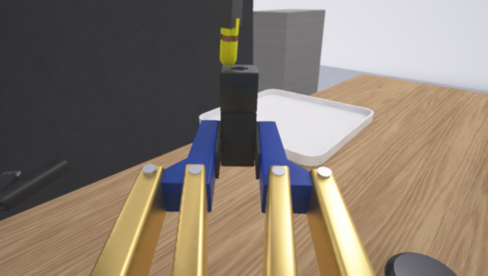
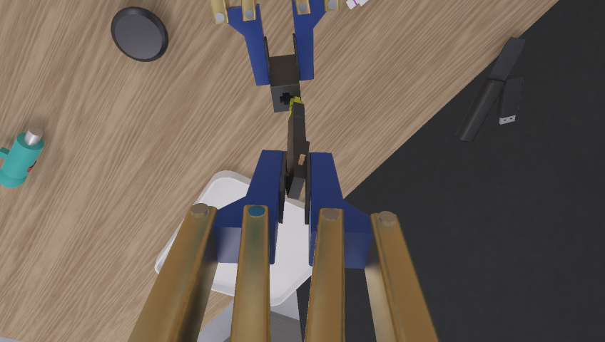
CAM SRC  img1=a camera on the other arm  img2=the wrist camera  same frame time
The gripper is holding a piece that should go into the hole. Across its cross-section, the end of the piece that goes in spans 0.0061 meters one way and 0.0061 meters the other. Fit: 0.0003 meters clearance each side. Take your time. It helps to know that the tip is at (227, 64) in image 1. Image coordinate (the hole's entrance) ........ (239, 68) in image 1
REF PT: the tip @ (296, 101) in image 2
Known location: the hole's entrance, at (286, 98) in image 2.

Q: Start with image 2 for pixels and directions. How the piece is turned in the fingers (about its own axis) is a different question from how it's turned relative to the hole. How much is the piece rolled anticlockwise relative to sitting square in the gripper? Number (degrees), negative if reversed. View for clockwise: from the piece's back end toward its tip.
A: -13
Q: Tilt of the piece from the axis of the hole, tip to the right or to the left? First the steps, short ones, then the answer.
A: Tip at (296, 101)
50 mm back along its center line: (296, 148)
If it were straight, that would be at (304, 158)
The difference has a component of 6.8 px to the left
At about 2.48 px/mm, that's 6.8 / 2.48 = 2.7 mm
Its back end leans asin(2.7 / 50) = 3° that way, so its tip points to the right
Answer: right
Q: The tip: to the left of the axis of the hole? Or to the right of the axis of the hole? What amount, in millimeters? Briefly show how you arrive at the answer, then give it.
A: Tip at (296, 101), hole at (286, 98)
Gap along the axis ≈ 1.2 mm
Pushed straight in, it lands at (295, 99)
Its miss has a component of 9.2 px to the right
Scale that way ≈ 1.94 px/mm
Offset = 9.2 / 1.94 = 4.7 mm
Answer: 4.7 mm right
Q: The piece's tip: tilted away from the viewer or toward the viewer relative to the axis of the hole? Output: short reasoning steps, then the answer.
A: If it were straight, the piece would be seen about 27° from end-on
It's seen about 22° from end-on
Its back end leans 27 - 22 = 5° toward the viewer, so its tip points away from the viewer
Answer: away
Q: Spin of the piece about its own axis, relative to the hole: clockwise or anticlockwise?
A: clockwise
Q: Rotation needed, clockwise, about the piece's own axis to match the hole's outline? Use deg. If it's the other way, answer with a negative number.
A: -21
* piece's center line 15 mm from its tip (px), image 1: (229, 25)
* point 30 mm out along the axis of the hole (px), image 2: (289, 129)
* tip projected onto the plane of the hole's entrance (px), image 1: (227, 67)
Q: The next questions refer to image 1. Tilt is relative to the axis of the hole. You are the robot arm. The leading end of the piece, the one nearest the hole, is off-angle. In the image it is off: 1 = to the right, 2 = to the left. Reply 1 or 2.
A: 2
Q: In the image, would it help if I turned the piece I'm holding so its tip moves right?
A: Yes
